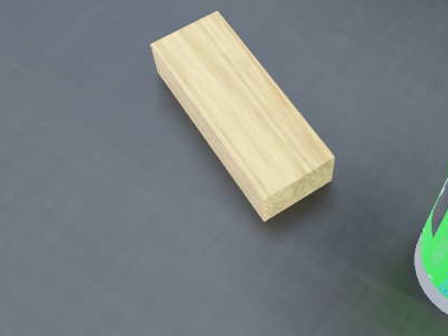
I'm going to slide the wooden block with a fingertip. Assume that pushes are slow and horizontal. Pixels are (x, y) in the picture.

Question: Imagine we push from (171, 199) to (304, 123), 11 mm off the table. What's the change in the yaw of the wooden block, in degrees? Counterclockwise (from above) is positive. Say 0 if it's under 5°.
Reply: 42
